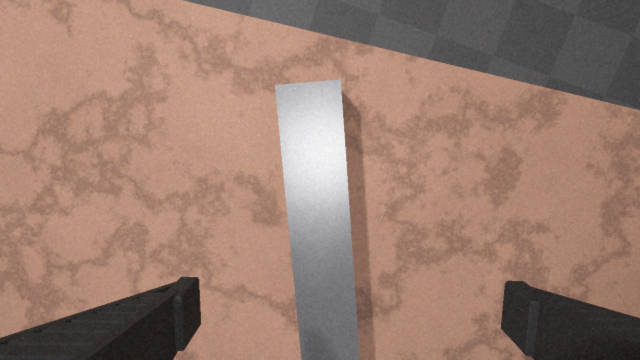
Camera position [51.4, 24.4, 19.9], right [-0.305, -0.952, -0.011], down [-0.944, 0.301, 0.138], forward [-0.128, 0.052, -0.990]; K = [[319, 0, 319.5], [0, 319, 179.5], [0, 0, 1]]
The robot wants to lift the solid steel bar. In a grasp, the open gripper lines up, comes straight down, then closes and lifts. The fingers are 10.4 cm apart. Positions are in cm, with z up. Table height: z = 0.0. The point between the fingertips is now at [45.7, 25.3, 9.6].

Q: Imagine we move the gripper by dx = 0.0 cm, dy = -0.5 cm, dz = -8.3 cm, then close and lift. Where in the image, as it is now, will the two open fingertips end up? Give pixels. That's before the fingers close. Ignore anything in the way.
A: [260, 228] and [433, 230]

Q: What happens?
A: It's held firmly, and lifts cleanly.

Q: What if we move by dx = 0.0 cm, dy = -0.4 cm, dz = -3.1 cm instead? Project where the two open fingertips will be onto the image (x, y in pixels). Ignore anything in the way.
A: [235, 262] and [471, 265]

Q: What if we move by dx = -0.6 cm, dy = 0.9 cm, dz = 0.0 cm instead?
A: [183, 322] and [480, 326]

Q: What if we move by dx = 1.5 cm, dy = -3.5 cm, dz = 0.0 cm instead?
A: [283, 231] and [596, 235]

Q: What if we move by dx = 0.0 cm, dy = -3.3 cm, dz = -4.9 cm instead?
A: [300, 231] and [511, 233]

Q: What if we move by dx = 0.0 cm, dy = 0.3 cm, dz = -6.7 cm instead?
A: [242, 240] and [429, 242]
